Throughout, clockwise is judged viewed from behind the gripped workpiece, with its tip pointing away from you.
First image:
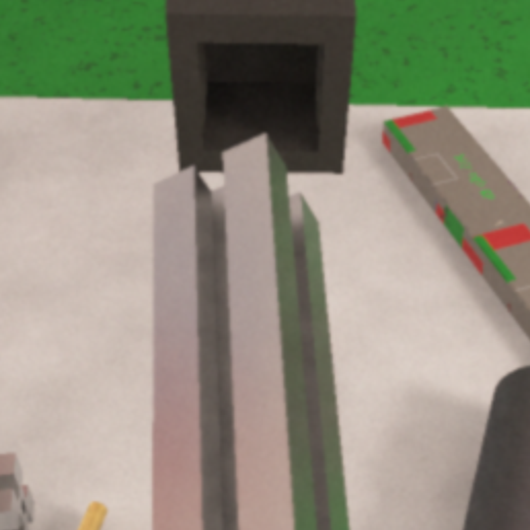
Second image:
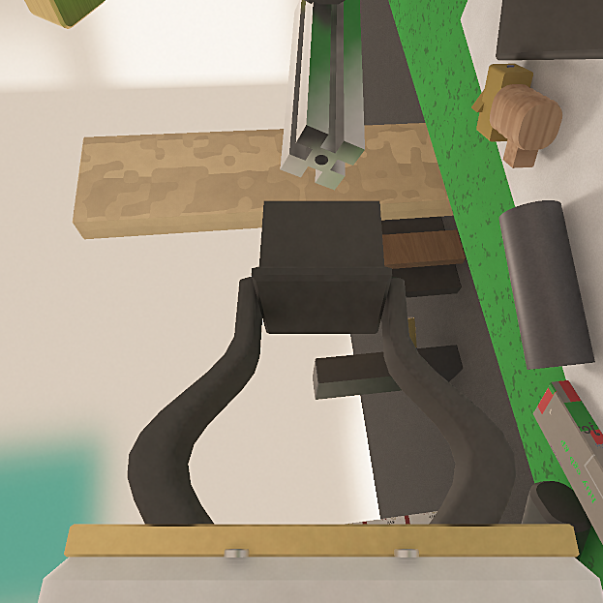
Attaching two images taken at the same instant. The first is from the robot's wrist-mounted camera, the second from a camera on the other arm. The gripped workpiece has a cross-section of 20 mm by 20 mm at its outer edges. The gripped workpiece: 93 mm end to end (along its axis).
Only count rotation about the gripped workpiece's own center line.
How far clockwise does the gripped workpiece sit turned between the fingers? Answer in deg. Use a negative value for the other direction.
-27
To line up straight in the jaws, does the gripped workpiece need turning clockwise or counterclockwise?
clockwise
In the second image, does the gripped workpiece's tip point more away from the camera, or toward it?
toward
